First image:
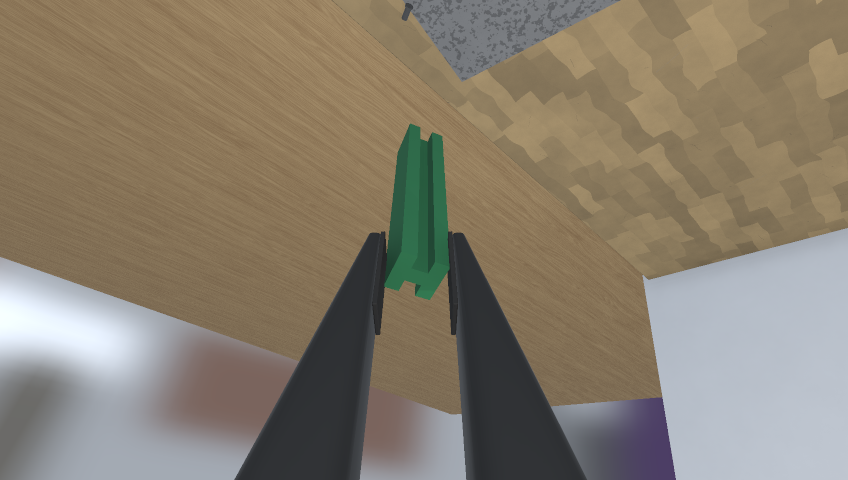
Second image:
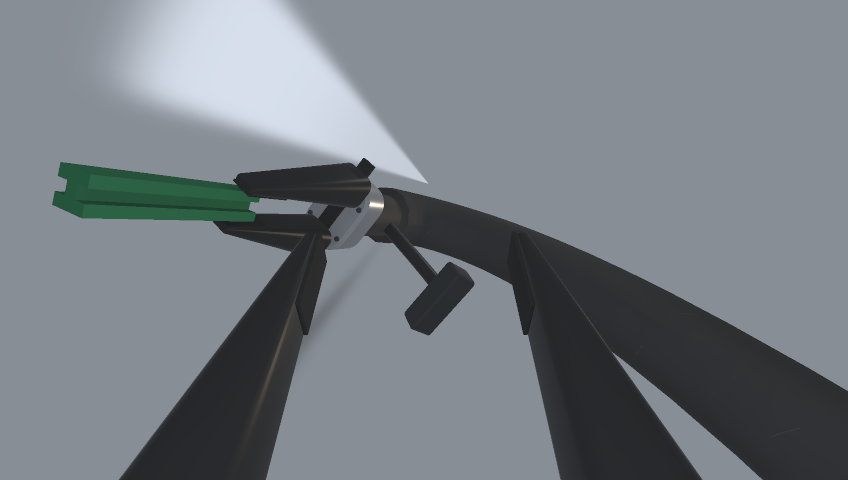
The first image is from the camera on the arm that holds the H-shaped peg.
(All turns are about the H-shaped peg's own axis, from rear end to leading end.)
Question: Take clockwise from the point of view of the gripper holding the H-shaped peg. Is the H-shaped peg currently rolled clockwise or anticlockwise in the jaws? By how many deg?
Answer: 22.9° clockwise
